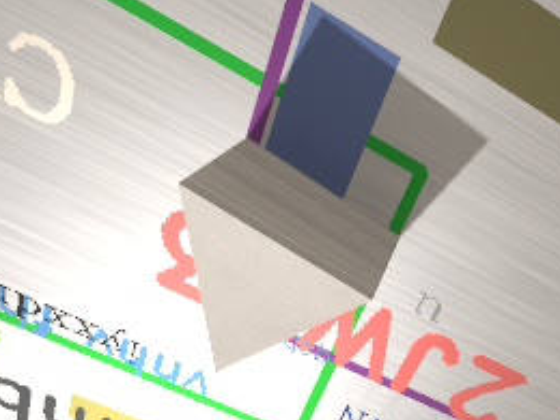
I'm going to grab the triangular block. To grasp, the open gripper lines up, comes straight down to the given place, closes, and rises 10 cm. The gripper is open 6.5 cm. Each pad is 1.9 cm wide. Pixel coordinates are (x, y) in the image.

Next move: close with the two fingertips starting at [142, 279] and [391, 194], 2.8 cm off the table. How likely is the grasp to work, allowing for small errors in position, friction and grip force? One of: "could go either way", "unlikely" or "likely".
could go either way
